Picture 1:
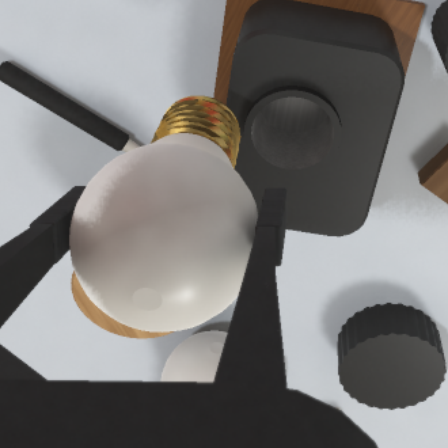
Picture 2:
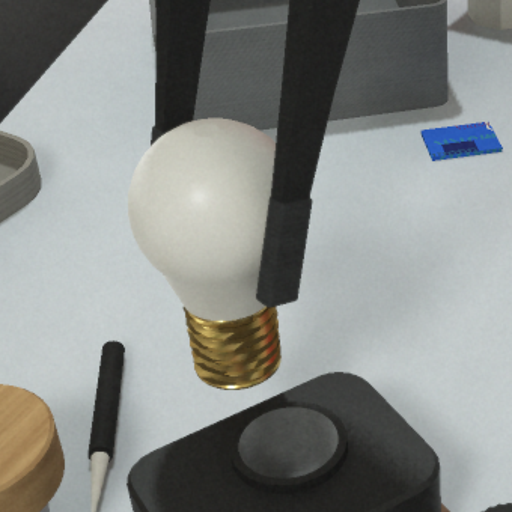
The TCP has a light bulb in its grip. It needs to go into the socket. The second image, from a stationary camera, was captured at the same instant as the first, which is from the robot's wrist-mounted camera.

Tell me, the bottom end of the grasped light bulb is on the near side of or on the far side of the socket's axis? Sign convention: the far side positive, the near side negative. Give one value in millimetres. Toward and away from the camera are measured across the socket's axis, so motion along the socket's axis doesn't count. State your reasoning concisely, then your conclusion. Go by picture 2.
Picture 2: leading end at (238, 362), socket at (288, 441)
Picture 1: leading end at (201, 129), socket at (292, 134)
Let g be the gap along the axis, d the offset away from picture 2's camera, and s the offset to the right in picture 2
s ≈ -10.9 mm
In picture 2 it looks 24.4 mm out along the axis: 0.72 g + 0.7 d + 0.02 s = 24.4
In picture 1 it looks 0.4 mm out along the axis: 0.49 g - 0.43 d - 0.76 s = 0.4
Solving: g = 7.8 mm, d = 27.2 mm
So: 27.2
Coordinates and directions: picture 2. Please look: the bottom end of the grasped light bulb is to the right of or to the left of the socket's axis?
left
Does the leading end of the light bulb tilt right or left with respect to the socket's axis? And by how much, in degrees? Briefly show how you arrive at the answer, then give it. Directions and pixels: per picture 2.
Leading end at (238, 362)
50 mm back along its center line: (218, 220)
If it were straight, that would be at (217, 220)
The difference has a component of 1.6 px right
At about 3.81 px/mm, that's 1.6 / 3.81 = 0.4 mm
Its tail end leans asin(0.4 / 50) = 0° that way
So: 0°
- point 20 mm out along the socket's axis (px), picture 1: (290, 166)
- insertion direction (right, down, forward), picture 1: [0.01, -0.47, 0.88]
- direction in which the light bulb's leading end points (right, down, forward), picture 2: [0.02, 0.82, 0.58]
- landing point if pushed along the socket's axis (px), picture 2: (241, 382)
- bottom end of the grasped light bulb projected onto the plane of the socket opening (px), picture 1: (204, 118)
